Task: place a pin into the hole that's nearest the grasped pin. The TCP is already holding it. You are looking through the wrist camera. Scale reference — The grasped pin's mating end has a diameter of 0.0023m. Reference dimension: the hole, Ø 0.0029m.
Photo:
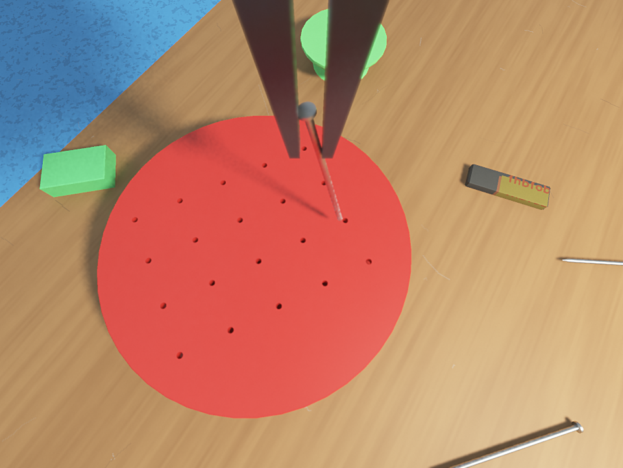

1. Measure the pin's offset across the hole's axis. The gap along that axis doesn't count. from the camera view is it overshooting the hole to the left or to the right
to the left
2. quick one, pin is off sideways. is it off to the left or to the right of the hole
to the left
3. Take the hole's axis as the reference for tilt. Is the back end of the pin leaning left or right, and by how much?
Left, 11°
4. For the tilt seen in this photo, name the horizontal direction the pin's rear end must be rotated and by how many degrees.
Right, 11°
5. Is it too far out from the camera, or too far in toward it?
Too far in toward the camera, 4 mm.
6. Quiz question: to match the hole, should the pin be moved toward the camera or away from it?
Away from it
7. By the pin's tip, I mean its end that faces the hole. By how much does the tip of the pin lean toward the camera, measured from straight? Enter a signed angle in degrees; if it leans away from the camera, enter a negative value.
-3°
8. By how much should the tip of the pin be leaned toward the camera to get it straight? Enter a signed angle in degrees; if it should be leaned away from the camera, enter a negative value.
3°
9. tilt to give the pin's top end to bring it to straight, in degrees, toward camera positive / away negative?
-3°
